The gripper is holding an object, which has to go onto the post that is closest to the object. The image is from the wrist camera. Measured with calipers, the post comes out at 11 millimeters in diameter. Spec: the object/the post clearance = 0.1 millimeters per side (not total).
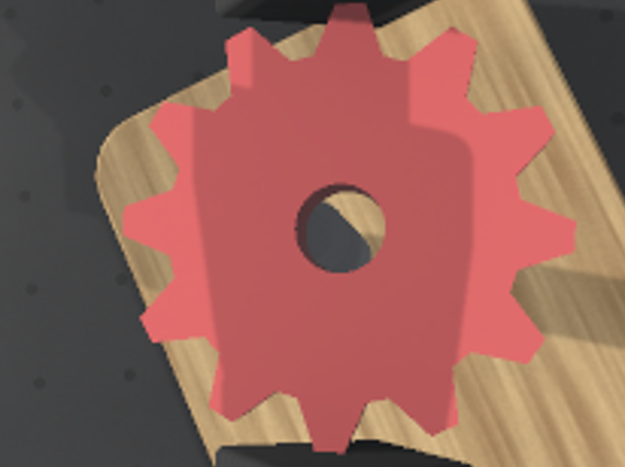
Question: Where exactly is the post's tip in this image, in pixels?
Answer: (307, 236)

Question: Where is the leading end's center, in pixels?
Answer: (347, 233)

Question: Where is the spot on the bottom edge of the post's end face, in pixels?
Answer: (308, 260)

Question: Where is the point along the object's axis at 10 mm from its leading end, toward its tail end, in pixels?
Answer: (341, 229)

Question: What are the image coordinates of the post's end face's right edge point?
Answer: (332, 235)

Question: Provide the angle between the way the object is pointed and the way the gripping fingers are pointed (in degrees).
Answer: 29 deg

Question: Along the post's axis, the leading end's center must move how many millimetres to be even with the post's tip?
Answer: Hard to tell when looking along the axis: probably 0 to 18 mm. A side view would settle it.

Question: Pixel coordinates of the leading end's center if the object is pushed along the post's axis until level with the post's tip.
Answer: (350, 236)

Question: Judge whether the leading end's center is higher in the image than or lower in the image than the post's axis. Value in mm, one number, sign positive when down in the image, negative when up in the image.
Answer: 0.3

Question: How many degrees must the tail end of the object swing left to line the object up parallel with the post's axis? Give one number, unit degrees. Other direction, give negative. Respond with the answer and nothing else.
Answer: 2
